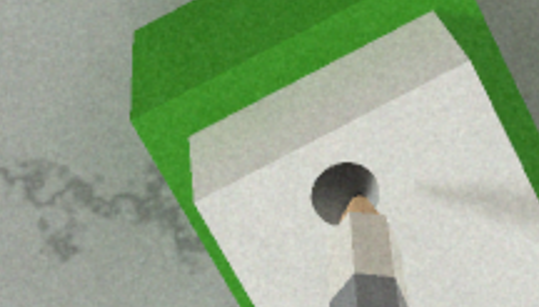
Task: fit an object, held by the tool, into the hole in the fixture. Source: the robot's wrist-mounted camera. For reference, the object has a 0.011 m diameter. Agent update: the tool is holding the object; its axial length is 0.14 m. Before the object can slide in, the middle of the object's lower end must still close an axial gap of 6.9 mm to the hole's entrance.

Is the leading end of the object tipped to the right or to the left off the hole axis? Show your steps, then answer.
Leading end at (358, 194)
30 mm back along its center line: (366, 274)
If it were straight, that would be at (387, 270)
The difference has a component of 20.7 px to the left
At about 7.1 px/mm, that's 20.7 / 7.1 = 2.9 mm
Its back end leans asin(2.9 / 30) = 6° that way, so its leading end points to the right
Answer: Right
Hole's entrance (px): (345, 194)
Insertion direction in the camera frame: [-0.14, -0.31, 0.94]
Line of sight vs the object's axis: 22 degrees
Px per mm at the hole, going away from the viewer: 5.6
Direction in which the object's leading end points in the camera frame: [-0.04, -0.33, 0.94]
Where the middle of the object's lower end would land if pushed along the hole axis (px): (353, 179)
